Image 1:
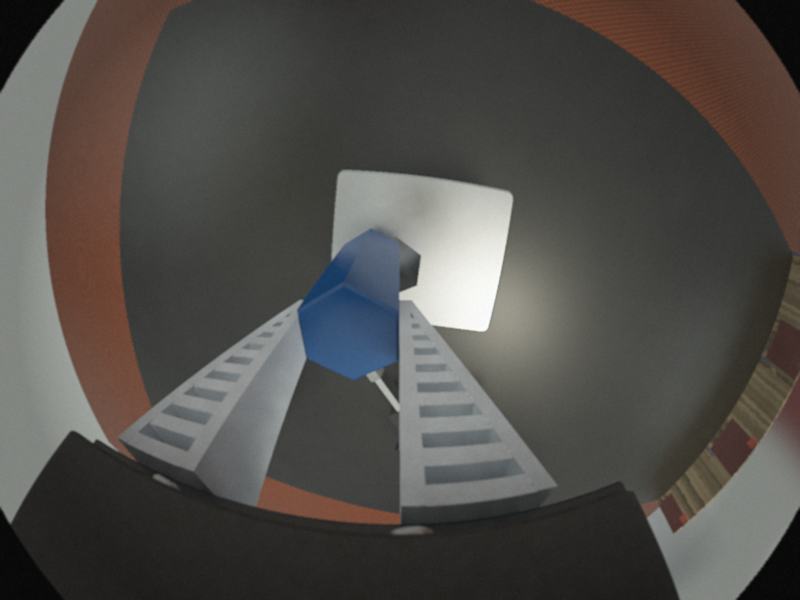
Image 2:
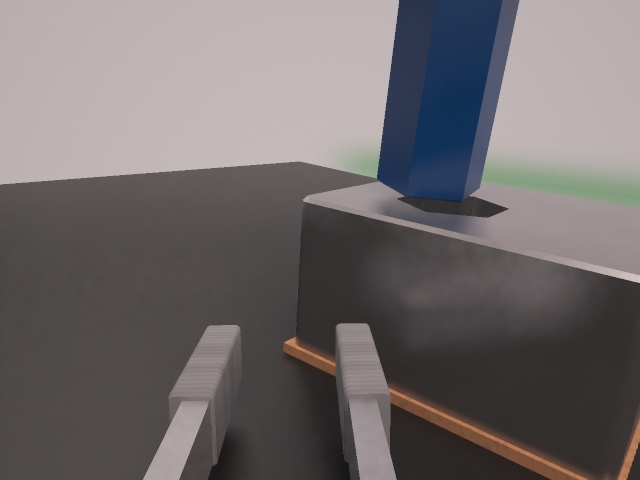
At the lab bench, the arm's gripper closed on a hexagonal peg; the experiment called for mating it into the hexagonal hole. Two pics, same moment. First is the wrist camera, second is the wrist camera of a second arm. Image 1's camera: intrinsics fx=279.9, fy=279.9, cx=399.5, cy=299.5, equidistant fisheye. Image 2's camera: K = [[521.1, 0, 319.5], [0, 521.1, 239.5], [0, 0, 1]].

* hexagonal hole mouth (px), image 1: [392, 267]
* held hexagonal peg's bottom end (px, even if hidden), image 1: [372, 258]
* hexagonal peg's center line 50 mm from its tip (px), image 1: [361, 292]
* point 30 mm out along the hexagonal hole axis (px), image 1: [385, 280]
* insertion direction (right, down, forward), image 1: [0.08, -0.33, 0.94]
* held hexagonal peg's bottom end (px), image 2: [427, 186]
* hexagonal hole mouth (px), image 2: [452, 203]
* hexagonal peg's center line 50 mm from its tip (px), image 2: [453, 35]
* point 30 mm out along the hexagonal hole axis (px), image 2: [464, 112]
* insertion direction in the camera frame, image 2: [-0.06, 0.96, 0.29]
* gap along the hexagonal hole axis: 3.5 mm
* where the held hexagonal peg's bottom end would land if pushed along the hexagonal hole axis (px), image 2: [426, 195]
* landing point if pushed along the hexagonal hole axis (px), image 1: [373, 257]

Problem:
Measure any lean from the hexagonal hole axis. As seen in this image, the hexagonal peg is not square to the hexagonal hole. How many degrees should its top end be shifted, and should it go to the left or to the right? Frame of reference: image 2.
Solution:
2.7 degrees, to the left

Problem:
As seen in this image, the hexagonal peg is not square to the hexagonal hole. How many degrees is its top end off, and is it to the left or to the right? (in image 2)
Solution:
2.7 degrees, to the right

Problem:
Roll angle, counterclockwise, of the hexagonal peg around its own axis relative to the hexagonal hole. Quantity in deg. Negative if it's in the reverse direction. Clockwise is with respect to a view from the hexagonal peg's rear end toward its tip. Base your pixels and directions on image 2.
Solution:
+6.0

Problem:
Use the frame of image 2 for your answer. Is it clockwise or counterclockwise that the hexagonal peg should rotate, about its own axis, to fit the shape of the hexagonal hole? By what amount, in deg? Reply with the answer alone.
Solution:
clockwise, 6.0 degrees

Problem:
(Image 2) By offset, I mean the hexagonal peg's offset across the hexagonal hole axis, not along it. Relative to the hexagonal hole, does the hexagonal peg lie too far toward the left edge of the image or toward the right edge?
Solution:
It lies too far toward the left edge.

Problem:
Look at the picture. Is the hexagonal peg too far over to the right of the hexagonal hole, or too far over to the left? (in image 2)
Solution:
left

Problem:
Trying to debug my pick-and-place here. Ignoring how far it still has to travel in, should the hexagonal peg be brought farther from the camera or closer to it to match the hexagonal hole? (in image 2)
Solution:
Closer

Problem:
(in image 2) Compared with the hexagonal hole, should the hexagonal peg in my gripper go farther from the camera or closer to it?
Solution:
It should go closer to the camera.

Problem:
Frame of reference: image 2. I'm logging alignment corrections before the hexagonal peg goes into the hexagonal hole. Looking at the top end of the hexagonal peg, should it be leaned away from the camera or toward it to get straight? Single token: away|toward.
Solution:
away

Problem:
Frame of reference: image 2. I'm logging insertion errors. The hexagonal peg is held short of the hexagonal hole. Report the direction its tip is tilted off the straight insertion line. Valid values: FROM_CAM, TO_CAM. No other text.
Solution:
FROM_CAM

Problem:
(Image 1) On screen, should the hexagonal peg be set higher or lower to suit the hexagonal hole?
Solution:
lower
